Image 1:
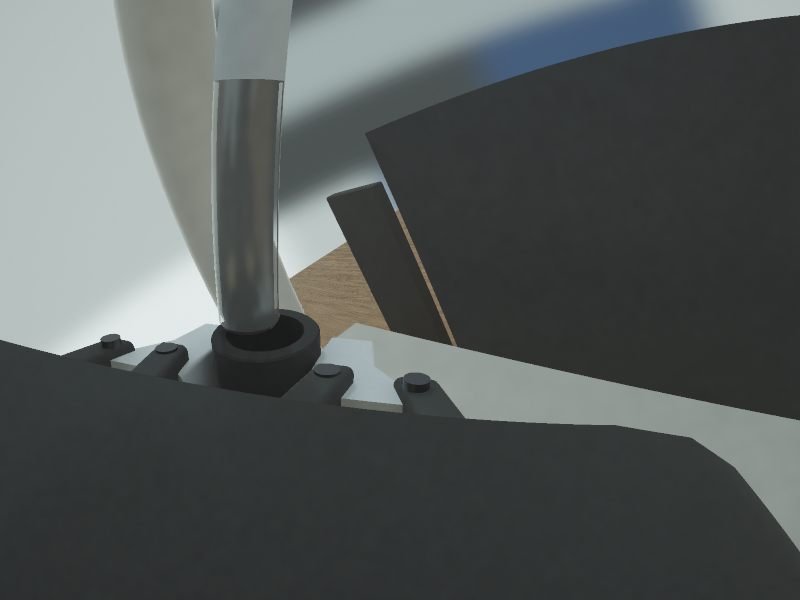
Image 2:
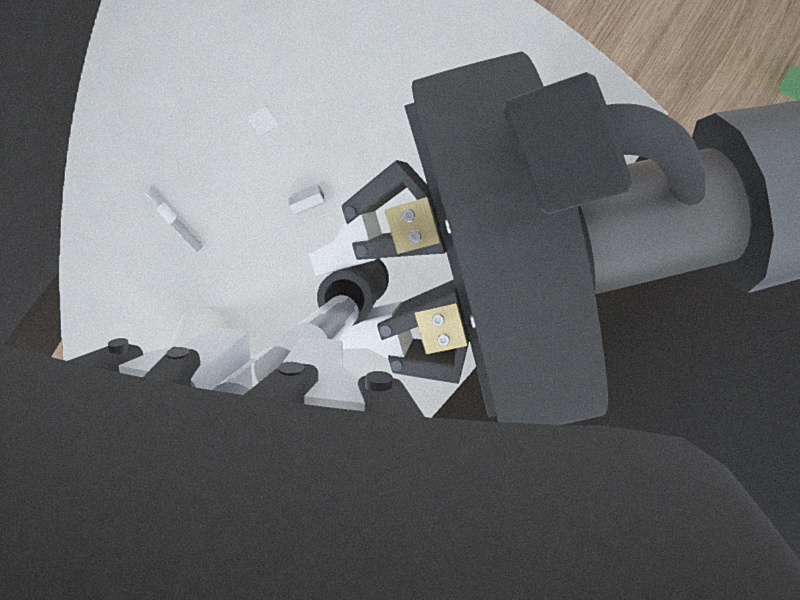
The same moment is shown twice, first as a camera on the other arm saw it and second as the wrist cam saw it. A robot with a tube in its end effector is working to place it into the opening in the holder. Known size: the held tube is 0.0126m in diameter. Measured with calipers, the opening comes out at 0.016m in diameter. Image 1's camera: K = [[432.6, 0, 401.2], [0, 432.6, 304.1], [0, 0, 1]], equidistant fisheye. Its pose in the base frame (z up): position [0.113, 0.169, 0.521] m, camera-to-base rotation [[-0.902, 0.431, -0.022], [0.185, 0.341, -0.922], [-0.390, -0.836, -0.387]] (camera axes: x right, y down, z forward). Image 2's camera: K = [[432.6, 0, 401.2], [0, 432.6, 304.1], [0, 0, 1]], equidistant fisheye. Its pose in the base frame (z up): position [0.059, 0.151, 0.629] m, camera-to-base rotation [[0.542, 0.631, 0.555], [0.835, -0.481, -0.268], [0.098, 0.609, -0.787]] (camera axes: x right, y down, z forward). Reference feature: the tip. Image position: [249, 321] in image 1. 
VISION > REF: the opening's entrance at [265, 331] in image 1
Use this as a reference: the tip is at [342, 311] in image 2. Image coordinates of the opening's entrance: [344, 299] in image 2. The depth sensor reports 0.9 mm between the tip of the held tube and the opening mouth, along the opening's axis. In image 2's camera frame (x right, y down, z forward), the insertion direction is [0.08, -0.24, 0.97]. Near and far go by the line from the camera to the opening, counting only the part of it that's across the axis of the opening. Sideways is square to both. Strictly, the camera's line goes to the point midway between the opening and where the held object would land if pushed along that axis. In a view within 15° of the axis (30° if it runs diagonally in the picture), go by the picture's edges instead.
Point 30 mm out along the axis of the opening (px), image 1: [255, 179]
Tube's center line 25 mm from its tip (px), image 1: [245, 200]
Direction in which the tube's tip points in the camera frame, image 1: [-0.10, 0.90, 0.42]
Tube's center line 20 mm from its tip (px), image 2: [330, 322]
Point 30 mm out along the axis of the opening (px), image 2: [325, 320]
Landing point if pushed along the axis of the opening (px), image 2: [343, 310]
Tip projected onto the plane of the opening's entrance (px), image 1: [249, 325]
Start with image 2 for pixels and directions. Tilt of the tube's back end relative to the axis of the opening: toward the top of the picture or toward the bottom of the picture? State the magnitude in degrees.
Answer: 3.0° up
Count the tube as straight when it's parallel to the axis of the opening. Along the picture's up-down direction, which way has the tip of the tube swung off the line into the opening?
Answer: Downward
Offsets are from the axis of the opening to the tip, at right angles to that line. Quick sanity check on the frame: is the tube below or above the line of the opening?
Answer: Below
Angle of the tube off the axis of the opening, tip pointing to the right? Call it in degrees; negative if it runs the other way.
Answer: 0.5
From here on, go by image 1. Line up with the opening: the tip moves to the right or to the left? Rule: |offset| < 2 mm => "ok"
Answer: Right
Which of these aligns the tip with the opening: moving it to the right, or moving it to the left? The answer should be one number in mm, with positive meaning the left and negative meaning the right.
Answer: -3.0
